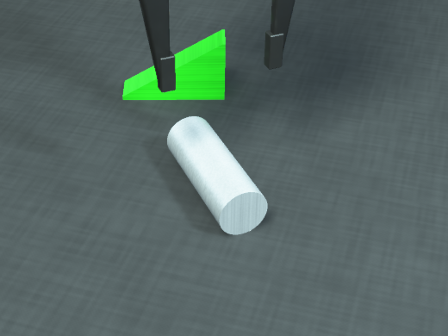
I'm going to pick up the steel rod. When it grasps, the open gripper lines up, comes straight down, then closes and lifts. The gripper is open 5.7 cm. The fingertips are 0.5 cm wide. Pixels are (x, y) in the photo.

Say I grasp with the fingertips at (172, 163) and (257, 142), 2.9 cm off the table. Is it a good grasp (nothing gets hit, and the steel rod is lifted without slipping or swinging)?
No
